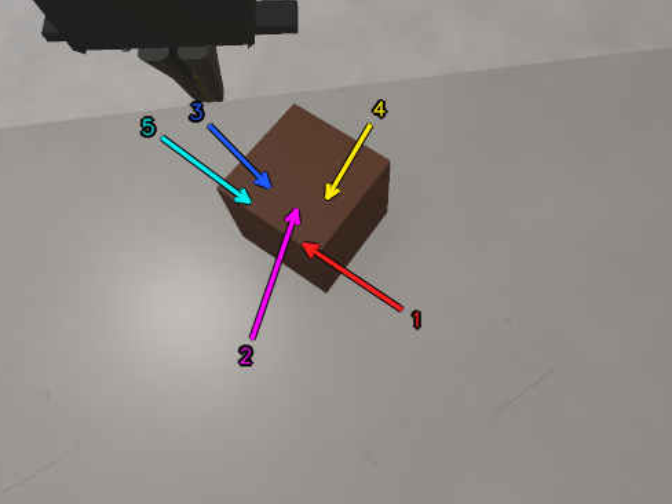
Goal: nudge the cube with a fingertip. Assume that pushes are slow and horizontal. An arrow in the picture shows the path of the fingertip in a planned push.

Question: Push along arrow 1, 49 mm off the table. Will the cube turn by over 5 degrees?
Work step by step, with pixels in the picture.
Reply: The push goes from [400, 308] to [305, 245].
In the picture, it goes mostly left.
The center of mass is at [310, 201]. Projected to the push's height, it's at [306, 184].
The push's line passes below the center of mass.
Pushing left, below the center of mass, turns it clockwise.
Answer: Yes
